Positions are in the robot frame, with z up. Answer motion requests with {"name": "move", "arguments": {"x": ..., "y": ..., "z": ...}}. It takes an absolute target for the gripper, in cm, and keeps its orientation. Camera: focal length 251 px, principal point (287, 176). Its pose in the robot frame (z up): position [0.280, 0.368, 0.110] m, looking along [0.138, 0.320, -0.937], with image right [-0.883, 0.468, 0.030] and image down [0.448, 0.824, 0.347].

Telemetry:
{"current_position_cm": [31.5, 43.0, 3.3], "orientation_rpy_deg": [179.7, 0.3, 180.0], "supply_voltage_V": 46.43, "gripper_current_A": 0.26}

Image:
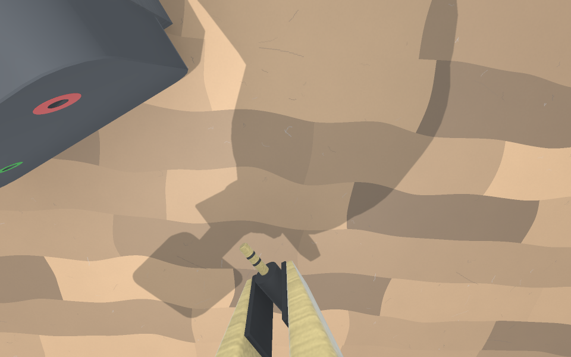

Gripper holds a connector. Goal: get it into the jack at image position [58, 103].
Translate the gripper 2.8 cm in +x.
{"name": "move", "arguments": {"x": 34.3, "y": 43.0, "z": 3.3}}
